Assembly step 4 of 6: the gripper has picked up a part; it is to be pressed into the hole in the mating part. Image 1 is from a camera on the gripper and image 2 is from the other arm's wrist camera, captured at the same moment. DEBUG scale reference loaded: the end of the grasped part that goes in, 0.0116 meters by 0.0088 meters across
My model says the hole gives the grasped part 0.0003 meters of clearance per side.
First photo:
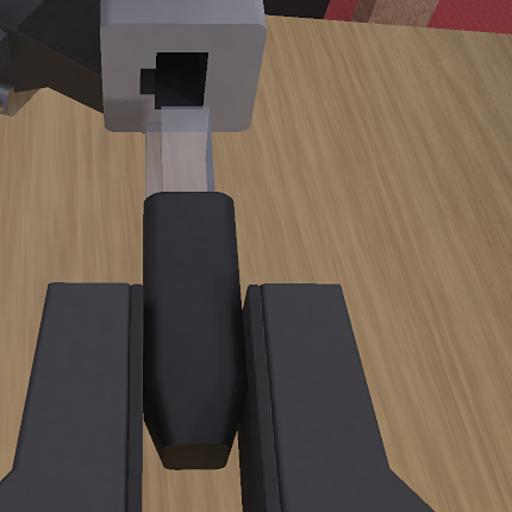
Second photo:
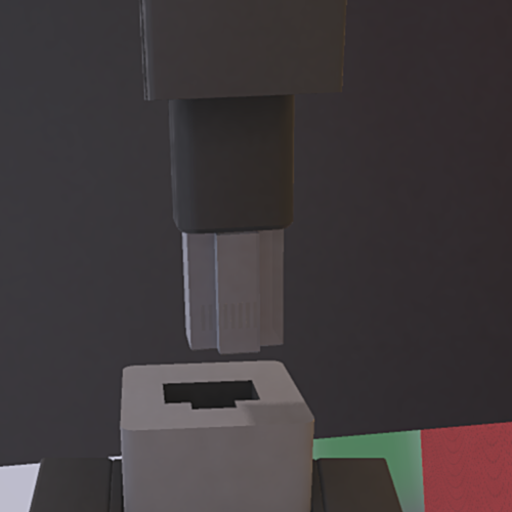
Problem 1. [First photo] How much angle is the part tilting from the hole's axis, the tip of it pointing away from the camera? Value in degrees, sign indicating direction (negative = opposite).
1
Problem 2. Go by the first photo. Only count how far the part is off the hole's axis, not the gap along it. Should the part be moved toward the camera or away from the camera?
toward the camera
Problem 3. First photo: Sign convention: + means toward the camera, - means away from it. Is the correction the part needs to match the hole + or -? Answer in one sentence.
The correction is +.
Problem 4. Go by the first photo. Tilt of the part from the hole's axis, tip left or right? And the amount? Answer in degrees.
1 degree right
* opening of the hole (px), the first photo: (180, 81)
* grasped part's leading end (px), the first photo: (184, 132)
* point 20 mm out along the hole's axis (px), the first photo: (186, 196)
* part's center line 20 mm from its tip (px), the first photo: (188, 252)
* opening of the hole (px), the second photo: (209, 391)
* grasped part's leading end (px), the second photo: (233, 340)
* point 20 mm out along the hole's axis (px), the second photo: (209, 239)
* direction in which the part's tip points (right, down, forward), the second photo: [0.04, 0.95, 0.31]
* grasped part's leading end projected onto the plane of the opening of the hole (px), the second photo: (233, 389)
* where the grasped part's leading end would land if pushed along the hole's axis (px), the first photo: (182, 96)
